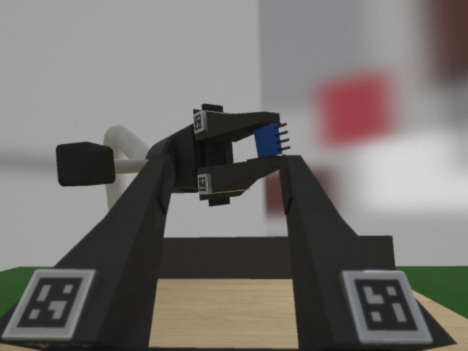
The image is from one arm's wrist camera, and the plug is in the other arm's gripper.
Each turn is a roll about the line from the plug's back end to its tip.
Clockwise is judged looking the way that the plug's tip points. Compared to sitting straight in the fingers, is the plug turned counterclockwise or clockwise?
Clockwise
